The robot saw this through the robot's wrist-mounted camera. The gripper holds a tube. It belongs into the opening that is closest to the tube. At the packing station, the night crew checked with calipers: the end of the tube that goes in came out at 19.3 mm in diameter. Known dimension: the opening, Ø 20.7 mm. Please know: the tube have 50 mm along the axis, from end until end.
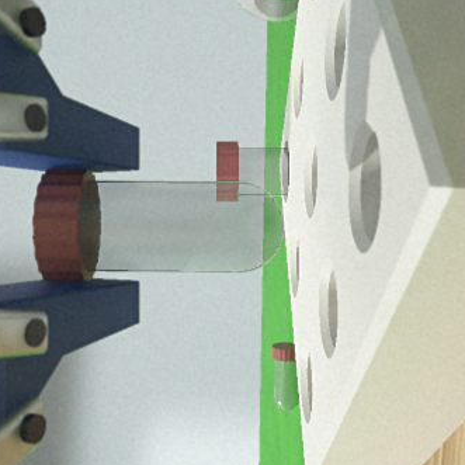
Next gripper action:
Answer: Move the tube 8.0 mm up in the image and 12.7 mm towards the camera. Then slide it straight in.
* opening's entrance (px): (363, 187)
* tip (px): (283, 227)
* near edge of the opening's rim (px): (378, 185)
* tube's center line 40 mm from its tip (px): (94, 225)
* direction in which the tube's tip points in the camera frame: [1.00, 0.01, -0.04]
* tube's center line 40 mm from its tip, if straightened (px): (94, 227)
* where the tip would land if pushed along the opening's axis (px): (347, 228)
